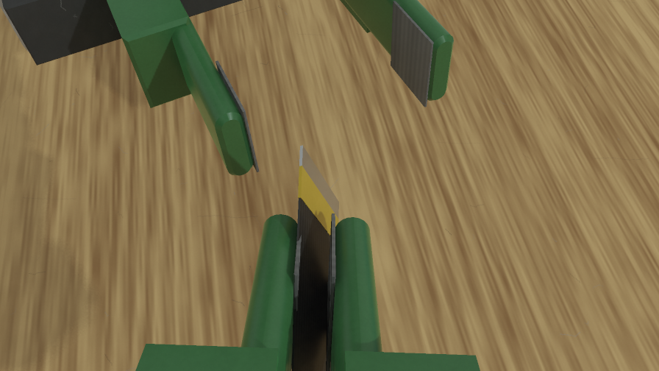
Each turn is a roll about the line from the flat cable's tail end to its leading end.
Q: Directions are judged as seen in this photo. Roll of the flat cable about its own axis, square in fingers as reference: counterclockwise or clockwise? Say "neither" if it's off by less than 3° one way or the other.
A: Counterclockwise
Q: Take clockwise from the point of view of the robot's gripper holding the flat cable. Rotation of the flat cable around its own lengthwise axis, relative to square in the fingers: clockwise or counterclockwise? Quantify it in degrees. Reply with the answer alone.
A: Counterclockwise, 17°
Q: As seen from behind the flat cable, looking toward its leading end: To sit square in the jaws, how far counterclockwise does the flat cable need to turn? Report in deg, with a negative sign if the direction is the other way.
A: -17
